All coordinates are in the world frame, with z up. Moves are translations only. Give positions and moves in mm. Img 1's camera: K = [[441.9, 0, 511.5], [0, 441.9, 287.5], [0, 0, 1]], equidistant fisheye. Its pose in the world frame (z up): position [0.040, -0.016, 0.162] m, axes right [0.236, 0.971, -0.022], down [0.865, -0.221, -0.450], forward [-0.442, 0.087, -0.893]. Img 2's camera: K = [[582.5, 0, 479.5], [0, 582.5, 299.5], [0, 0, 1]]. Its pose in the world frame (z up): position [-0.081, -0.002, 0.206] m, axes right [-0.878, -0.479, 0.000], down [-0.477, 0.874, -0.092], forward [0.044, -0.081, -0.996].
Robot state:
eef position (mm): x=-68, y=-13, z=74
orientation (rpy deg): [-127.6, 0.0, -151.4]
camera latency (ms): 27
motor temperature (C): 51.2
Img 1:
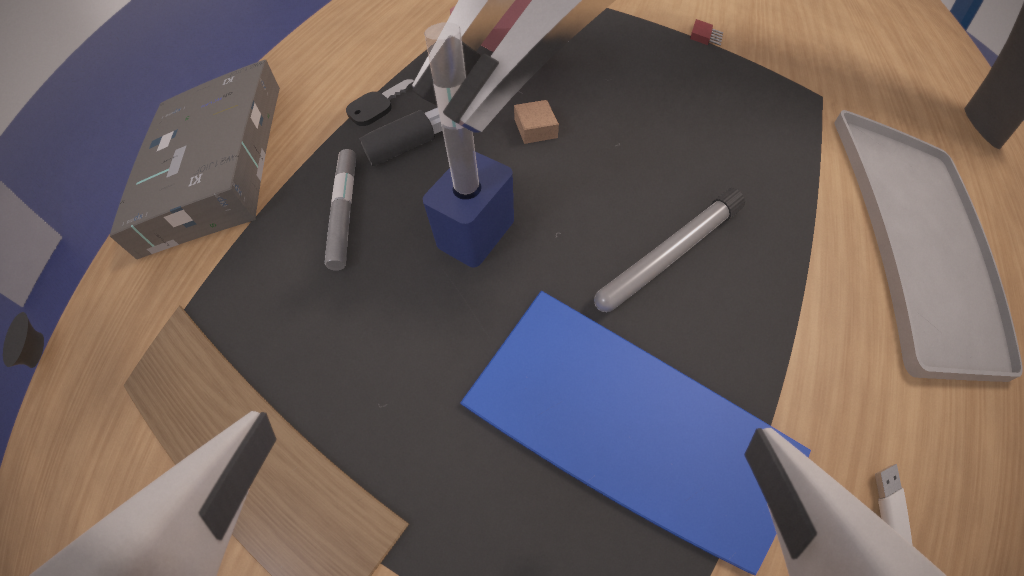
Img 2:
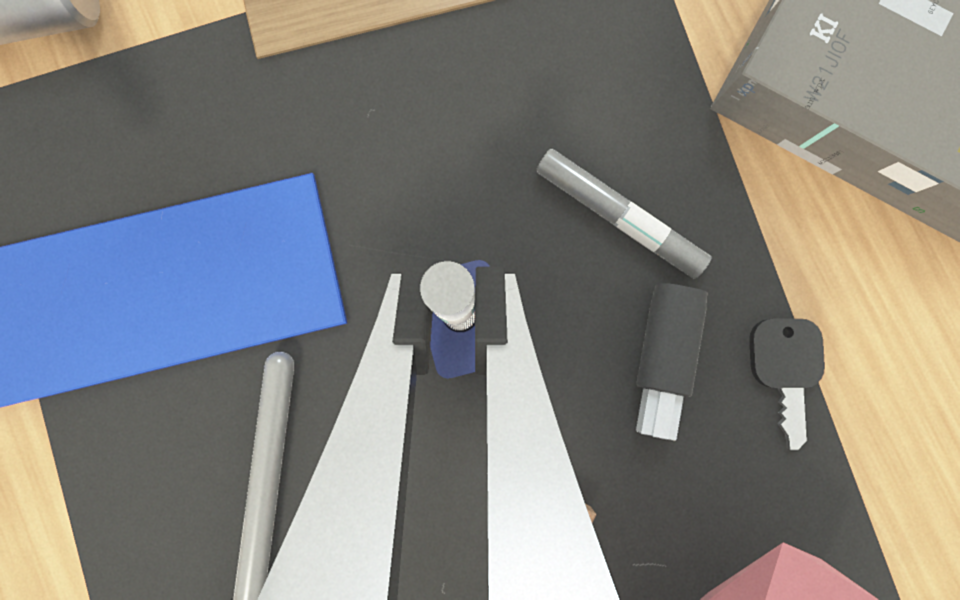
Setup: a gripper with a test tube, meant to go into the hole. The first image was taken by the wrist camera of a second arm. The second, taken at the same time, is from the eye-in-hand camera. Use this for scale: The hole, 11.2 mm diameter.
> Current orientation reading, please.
[-127.6, 0.0, -151.4]

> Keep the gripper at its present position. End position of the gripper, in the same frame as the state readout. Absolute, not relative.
x=-68, y=-13, z=74

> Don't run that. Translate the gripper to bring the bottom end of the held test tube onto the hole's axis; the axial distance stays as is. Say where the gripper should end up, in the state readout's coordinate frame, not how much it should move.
x=-68, y=-13, z=74
